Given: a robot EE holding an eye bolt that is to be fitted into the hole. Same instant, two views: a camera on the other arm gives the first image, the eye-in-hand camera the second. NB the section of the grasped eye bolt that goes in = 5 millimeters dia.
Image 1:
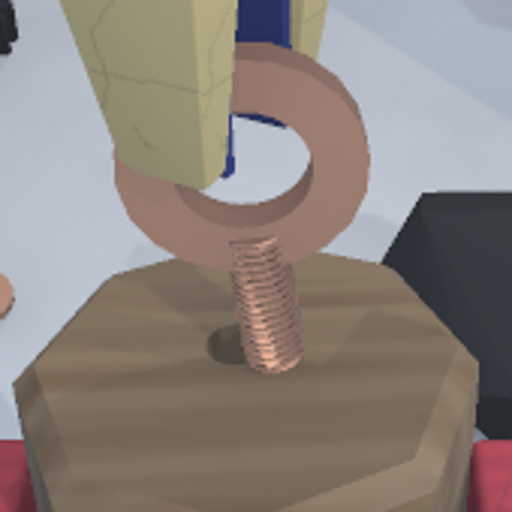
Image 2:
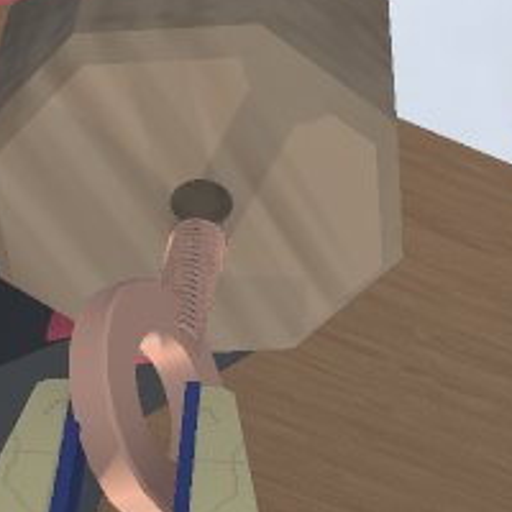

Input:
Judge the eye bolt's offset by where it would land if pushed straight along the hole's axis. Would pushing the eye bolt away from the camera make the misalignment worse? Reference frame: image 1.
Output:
No
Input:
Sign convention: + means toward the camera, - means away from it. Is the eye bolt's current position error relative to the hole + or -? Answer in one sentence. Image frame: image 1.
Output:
The error is +.
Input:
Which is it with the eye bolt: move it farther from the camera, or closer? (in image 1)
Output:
Move it farther from the camera, 2.0 mm.
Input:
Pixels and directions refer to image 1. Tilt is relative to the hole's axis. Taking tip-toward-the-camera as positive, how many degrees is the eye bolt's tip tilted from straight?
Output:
-4 degrees
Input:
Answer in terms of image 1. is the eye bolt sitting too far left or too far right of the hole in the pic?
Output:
too far right
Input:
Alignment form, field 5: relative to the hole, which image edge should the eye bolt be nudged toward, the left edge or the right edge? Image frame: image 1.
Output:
Left edge
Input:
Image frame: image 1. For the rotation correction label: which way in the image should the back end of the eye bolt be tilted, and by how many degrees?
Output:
Right, 5°
